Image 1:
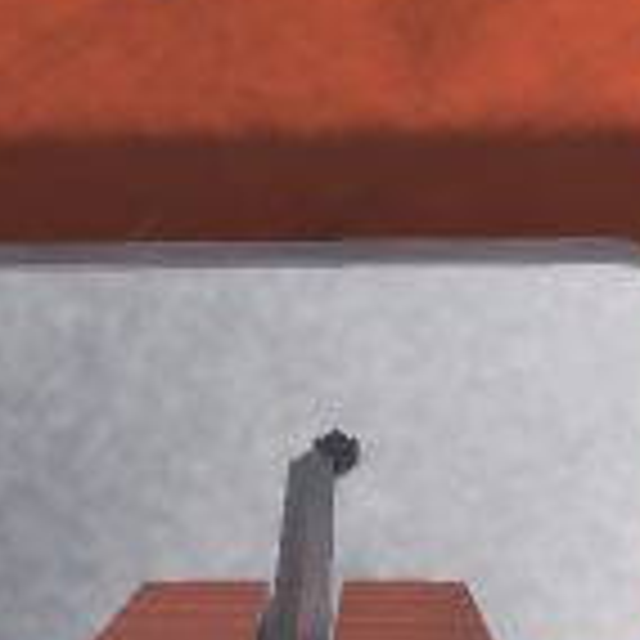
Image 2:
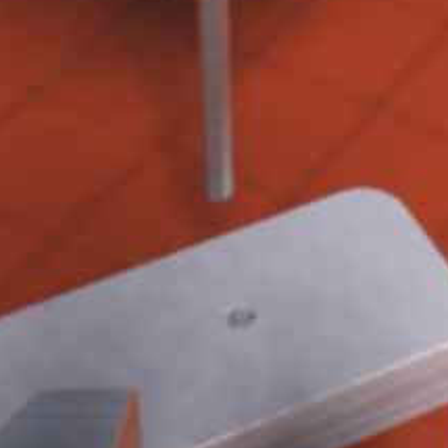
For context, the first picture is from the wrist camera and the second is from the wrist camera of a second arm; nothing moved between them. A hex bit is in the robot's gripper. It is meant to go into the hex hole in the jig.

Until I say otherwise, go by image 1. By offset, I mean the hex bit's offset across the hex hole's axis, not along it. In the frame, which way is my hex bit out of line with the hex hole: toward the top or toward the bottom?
top
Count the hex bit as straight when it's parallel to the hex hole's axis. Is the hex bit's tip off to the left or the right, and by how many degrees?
The left, 4°
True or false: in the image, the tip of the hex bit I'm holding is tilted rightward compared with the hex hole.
False
